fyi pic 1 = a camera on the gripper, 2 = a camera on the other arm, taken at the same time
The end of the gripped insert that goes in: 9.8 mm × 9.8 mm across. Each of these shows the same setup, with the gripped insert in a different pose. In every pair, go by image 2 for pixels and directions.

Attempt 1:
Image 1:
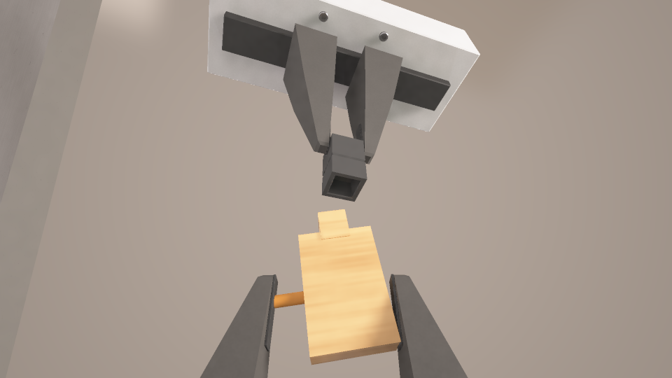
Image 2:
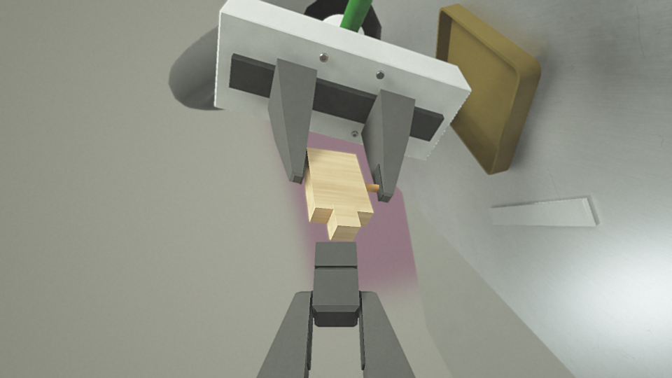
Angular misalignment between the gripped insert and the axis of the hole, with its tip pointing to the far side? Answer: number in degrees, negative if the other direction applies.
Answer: 1
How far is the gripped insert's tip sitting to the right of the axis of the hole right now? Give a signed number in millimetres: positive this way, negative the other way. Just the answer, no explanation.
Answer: 3.6
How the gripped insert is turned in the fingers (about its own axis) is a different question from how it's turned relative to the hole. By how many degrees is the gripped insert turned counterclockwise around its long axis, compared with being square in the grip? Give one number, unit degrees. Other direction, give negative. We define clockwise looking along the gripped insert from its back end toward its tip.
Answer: 0
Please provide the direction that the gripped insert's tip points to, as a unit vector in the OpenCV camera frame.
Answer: [0.15, 0.70, -0.69]

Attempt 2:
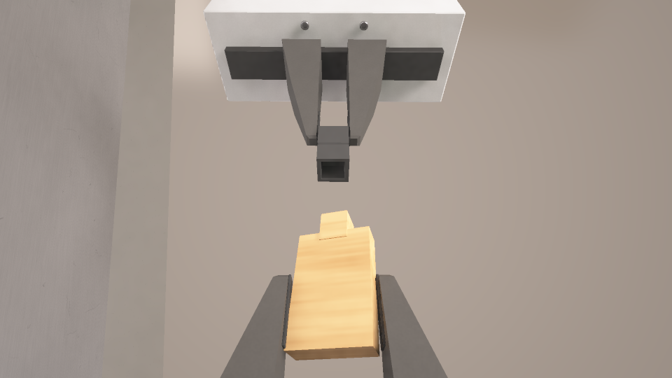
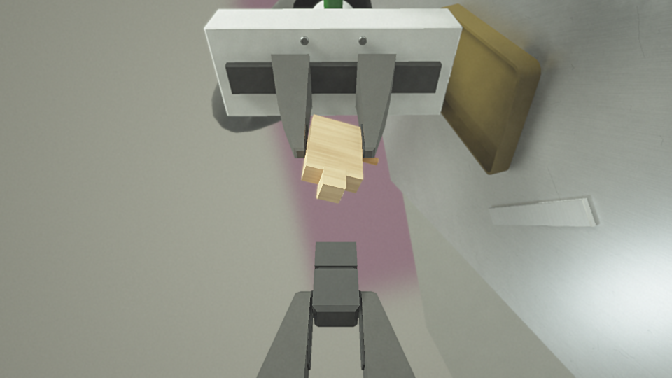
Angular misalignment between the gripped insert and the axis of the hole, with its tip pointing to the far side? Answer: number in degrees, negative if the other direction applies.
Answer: 1
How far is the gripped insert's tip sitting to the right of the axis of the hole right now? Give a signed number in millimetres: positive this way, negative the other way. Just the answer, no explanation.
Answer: -2.1
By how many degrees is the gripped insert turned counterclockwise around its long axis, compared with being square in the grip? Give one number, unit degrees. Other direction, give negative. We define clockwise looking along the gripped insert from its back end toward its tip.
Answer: 17
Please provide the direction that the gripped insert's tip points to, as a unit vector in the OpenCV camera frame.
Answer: [-0.04, 0.71, -0.70]

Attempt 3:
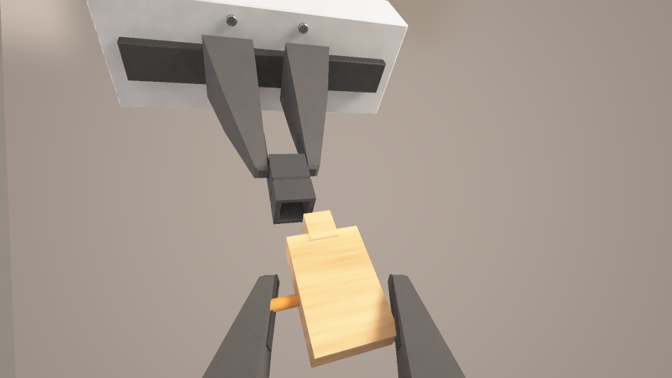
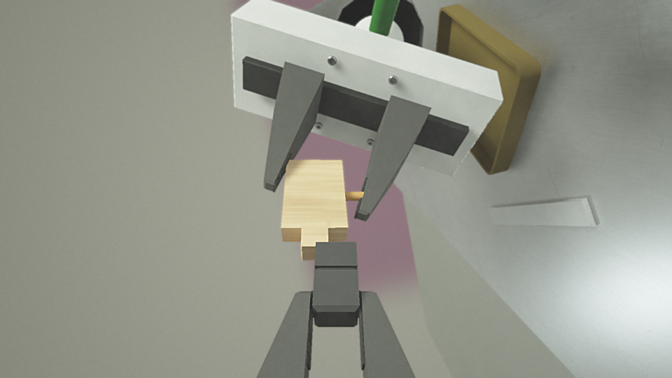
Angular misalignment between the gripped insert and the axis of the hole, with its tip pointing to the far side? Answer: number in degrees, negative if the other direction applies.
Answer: 1
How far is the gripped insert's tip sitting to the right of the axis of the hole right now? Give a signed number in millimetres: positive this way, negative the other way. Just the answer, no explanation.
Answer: -7.7
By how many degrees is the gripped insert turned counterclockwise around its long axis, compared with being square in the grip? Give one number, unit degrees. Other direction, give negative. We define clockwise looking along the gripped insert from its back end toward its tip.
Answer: -9
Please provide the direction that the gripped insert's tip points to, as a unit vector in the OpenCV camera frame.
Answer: [0.05, 0.73, -0.69]

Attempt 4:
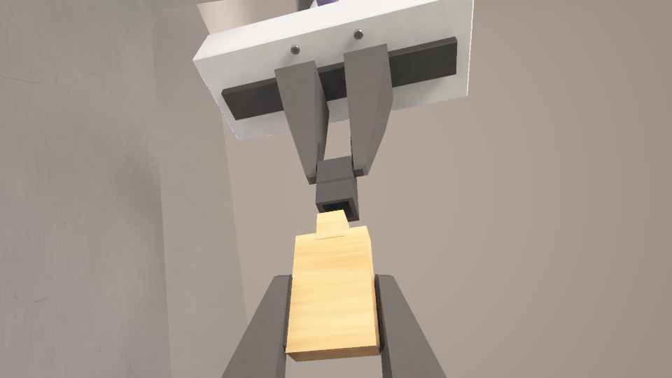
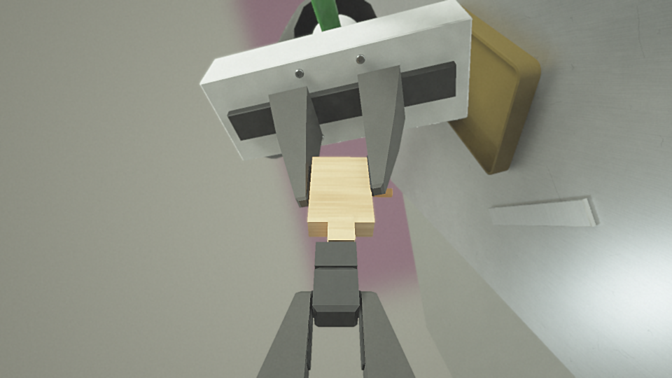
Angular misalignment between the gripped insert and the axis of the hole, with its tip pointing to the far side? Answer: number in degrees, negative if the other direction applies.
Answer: -1
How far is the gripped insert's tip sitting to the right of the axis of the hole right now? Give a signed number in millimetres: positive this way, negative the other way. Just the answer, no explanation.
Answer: 1.9
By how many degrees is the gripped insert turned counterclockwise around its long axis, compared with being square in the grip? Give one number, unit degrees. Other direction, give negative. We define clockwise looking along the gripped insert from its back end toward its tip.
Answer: 14
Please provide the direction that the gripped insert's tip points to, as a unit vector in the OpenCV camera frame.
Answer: [0.00, 0.70, -0.71]
